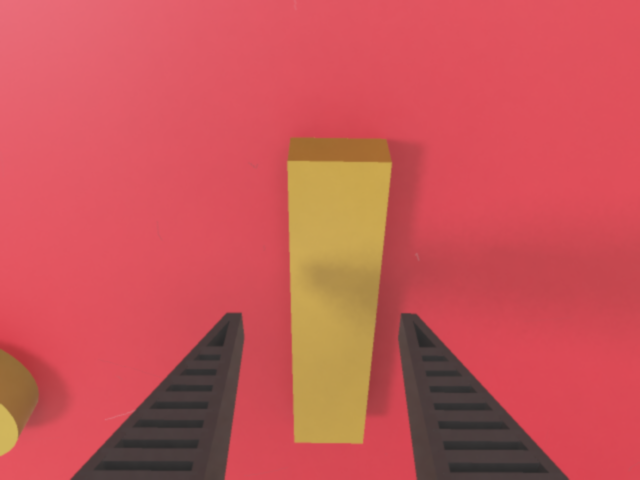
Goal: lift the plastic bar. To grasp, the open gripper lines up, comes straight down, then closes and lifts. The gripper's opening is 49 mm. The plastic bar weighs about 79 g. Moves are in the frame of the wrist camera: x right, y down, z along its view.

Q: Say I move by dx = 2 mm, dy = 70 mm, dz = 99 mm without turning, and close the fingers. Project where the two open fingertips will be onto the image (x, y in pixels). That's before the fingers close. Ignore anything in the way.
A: (276, 431) and (374, 432)

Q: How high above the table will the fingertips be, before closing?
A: 8 mm

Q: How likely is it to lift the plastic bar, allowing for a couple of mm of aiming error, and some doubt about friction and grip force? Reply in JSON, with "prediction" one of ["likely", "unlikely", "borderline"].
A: {"prediction": "borderline"}

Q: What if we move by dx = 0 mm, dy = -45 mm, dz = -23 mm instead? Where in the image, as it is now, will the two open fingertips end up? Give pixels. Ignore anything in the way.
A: (230, 172) and (412, 173)

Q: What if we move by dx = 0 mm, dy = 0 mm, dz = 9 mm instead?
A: (247, 320) and (395, 321)

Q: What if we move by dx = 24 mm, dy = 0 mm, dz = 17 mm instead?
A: (319, 316) and (460, 317)

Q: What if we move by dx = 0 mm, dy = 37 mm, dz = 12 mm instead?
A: (248, 430) and (394, 431)

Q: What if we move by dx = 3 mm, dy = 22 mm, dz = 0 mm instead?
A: (251, 394) and (407, 394)

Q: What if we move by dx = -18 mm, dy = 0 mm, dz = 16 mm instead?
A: (197, 317) and (339, 318)

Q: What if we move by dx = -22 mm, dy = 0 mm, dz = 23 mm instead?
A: (190, 314) and (327, 315)
